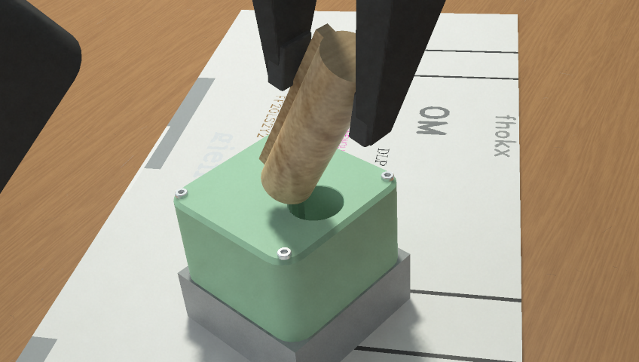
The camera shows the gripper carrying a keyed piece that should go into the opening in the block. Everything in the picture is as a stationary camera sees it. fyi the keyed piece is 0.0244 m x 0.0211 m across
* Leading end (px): (287, 180)
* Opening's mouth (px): (315, 202)
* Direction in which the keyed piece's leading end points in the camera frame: [-0.30, 0.53, 0.79]
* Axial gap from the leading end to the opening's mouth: 12 mm
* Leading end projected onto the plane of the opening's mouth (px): (290, 204)

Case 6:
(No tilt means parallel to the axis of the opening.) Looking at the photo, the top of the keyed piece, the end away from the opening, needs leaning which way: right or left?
left

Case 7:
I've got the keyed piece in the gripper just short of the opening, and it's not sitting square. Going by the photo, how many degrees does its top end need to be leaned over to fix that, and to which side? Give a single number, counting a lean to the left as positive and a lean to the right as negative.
20°

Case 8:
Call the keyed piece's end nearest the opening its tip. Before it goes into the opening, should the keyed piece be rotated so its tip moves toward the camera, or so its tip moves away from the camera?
It should be rotated so its tip moves toward the camera.

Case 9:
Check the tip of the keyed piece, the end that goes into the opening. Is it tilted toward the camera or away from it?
Away from it

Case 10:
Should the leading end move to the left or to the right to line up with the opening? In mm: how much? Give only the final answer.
Right, 10 mm
